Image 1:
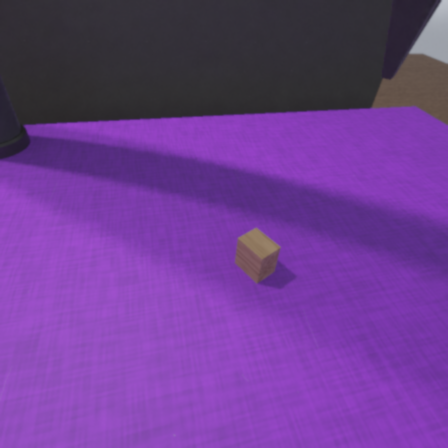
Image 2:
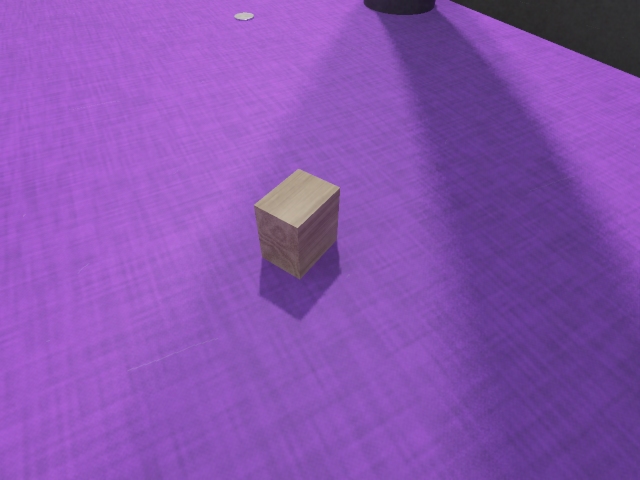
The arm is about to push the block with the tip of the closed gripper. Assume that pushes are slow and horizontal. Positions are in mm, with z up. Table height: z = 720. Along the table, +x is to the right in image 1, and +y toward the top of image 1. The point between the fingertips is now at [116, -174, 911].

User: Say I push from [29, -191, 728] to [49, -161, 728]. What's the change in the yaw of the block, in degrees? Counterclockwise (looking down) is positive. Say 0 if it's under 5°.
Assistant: -47
